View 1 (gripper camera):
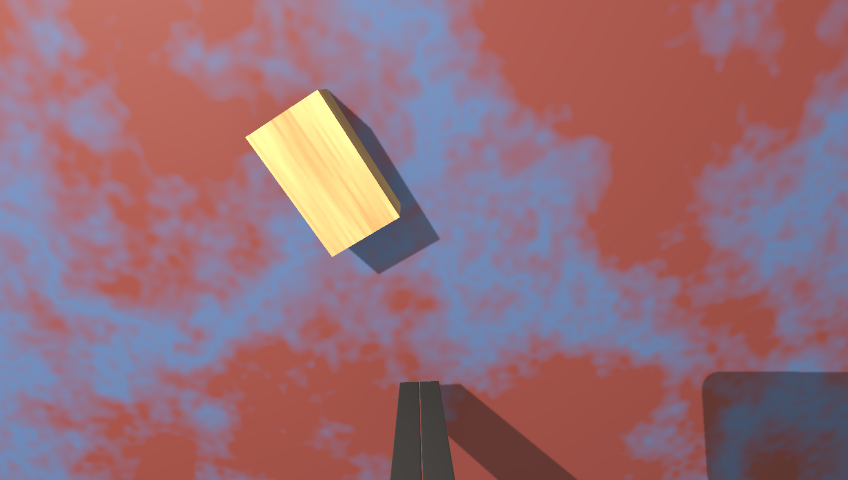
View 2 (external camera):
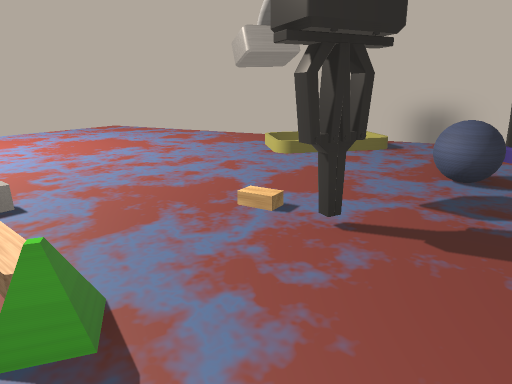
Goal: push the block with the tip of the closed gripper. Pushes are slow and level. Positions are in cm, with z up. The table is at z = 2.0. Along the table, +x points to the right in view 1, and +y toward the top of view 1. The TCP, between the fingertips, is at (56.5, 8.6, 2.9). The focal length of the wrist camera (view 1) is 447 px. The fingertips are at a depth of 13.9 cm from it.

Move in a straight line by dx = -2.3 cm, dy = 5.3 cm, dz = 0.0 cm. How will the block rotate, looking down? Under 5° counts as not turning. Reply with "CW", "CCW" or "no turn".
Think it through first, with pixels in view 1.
The push goes from (419, 398) to (334, 239).
In view 1, it goes mostly up.
The center of mass is at (329, 173).
The push's line passes left of the center of mass.
Pushing up, left of the center of mass, turns it clockwise.
Answer: CW
